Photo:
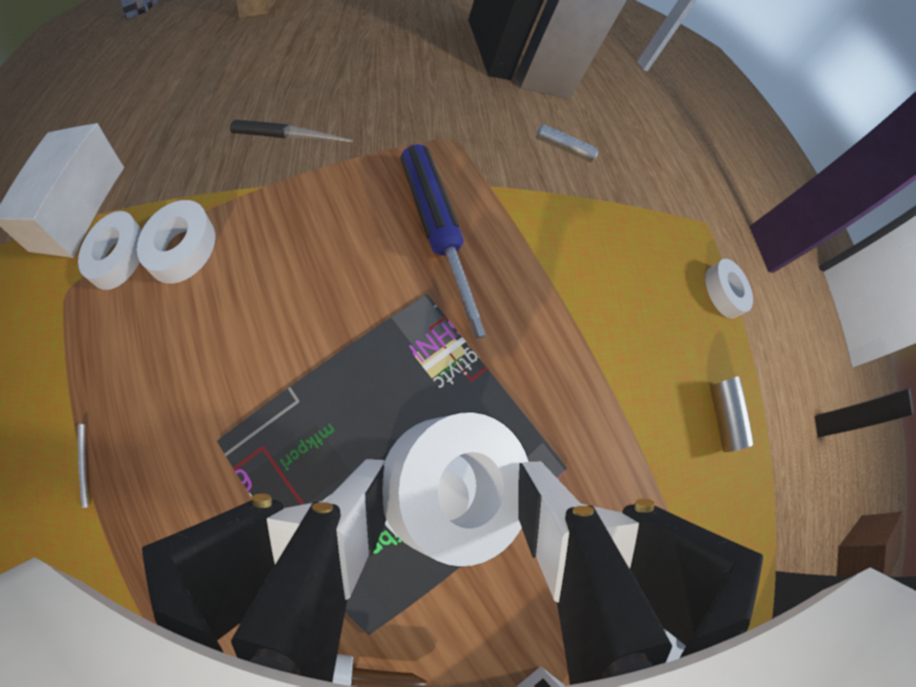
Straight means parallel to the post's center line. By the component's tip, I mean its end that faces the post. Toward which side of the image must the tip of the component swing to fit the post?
Right
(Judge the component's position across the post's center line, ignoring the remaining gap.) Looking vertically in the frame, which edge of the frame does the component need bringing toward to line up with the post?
The bottom edge
